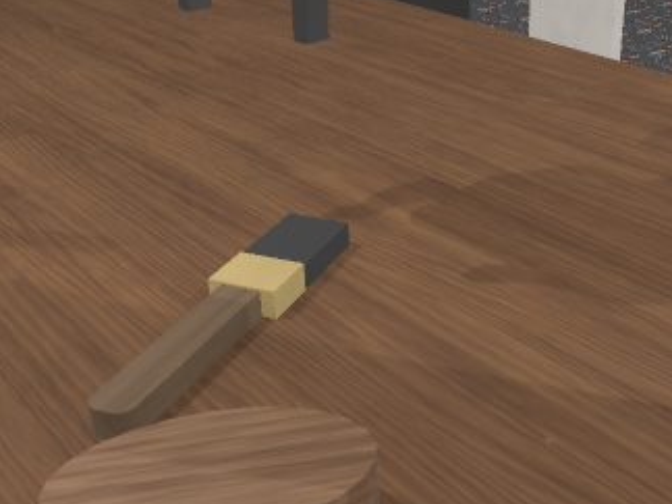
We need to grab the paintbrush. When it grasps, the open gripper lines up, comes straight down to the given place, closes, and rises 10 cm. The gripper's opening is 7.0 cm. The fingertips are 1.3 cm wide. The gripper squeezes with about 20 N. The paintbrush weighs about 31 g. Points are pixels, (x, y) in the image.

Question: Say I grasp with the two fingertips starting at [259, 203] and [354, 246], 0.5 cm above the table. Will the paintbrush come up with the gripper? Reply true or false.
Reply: false
